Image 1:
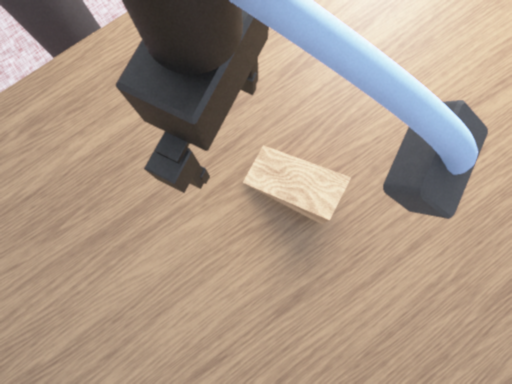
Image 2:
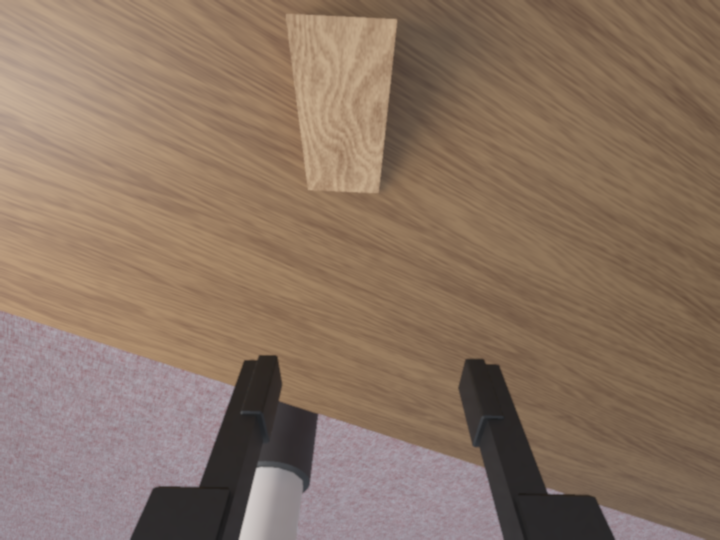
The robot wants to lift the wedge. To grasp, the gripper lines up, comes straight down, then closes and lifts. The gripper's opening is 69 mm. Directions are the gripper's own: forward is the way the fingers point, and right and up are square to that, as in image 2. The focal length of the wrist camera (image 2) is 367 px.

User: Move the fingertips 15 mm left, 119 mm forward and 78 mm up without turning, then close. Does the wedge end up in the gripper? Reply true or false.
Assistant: true

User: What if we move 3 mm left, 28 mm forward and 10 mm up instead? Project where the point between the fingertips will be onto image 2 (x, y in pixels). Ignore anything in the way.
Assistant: [362, 305]

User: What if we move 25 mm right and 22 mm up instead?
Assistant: [445, 331]

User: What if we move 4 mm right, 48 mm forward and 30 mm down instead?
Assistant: [376, 337]

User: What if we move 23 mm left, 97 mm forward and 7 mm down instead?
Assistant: [331, 252]

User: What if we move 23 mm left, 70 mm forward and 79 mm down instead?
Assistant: [332, 366]

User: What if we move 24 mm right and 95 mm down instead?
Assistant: [410, 491]

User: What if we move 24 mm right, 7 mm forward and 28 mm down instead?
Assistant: [422, 402]

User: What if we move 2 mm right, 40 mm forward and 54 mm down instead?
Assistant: [371, 379]
